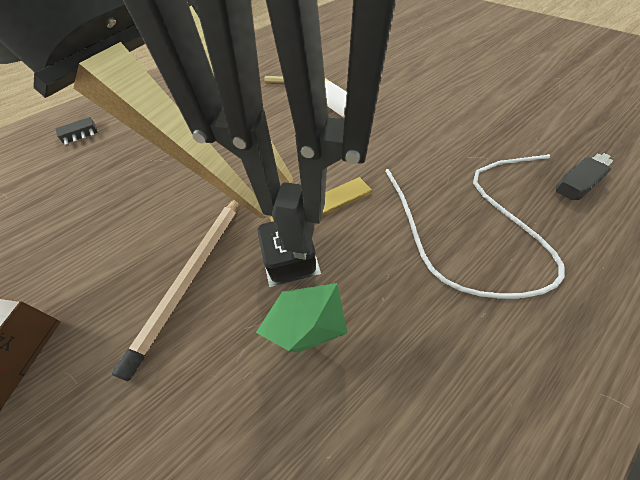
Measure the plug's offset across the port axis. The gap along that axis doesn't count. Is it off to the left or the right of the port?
right
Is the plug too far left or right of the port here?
right
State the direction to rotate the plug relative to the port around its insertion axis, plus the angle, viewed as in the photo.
counterclockwise, 28°
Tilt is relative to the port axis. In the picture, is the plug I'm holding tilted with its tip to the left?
No
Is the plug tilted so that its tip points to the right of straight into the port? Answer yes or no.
yes
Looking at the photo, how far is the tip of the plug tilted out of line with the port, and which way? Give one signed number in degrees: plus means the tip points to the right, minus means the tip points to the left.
3°
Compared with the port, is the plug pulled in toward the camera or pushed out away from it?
Pulled in
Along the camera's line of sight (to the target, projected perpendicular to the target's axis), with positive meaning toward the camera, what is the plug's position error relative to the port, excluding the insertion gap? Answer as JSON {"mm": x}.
{"mm": 8.6}
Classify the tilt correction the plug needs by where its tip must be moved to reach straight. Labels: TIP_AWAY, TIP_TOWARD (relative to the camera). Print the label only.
TIP_AWAY
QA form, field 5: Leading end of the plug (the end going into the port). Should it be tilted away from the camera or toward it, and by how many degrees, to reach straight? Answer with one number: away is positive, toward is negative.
2°
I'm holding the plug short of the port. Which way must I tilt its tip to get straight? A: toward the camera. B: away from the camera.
B
